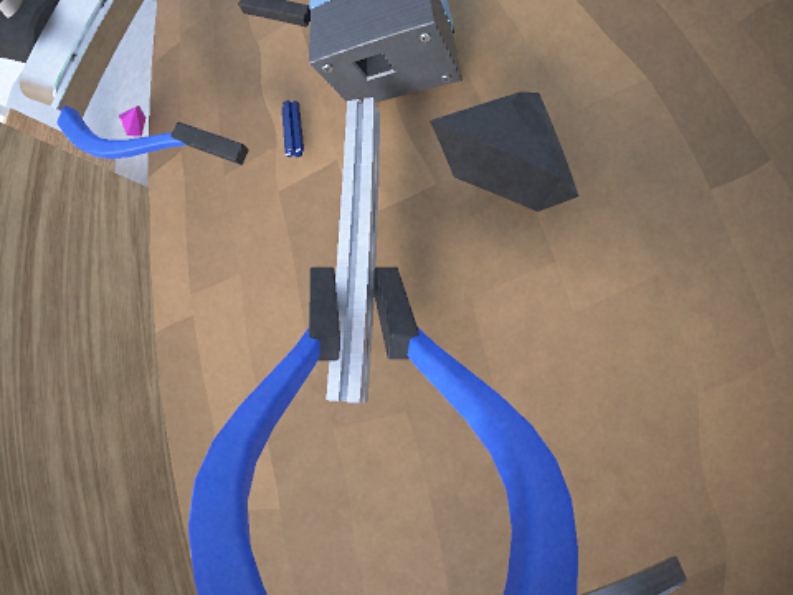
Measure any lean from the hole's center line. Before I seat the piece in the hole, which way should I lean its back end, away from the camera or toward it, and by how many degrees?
Away from the camera, by 3 degrees.

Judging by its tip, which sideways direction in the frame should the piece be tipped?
Left

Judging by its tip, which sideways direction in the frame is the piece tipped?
Right

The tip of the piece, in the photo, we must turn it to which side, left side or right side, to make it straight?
left

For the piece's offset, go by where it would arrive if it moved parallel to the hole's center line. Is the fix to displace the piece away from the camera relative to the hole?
No

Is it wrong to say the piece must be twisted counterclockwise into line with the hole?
No

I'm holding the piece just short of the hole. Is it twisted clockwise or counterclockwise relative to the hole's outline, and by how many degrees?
Clockwise, 10 degrees.

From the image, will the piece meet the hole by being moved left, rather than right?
No

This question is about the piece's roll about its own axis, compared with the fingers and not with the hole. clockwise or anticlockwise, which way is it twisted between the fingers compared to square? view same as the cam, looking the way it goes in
anticlockwise
